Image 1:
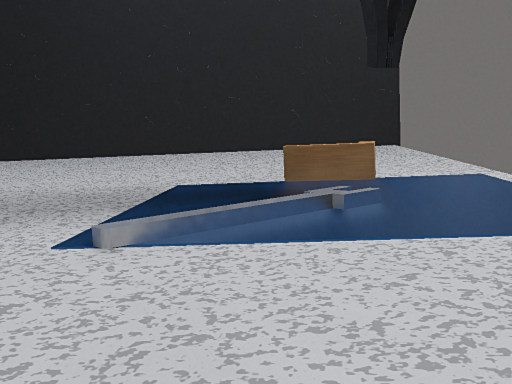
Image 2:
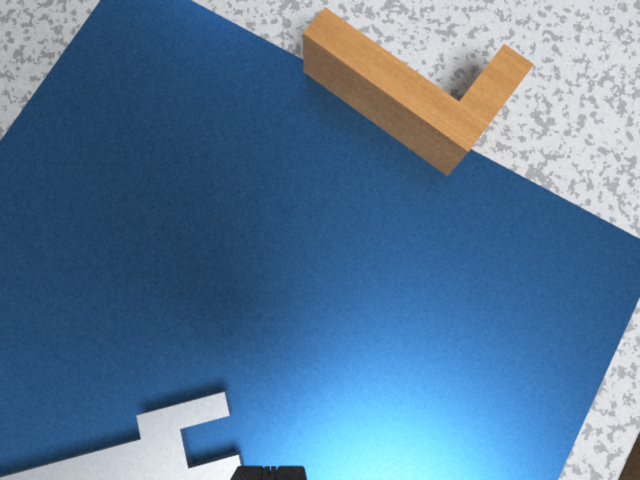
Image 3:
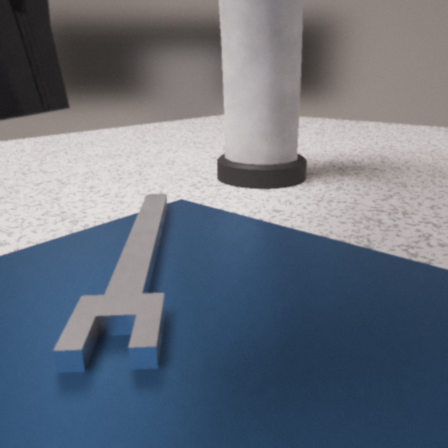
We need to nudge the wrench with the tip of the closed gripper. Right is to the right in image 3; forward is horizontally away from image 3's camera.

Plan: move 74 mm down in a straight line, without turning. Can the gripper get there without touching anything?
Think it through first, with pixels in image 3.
Path of the gripper's tip: (26, 115) to (70, 371)
Height above the table: 91 mm to 17 mm
Nothing is in the way.
Answer: Yes.
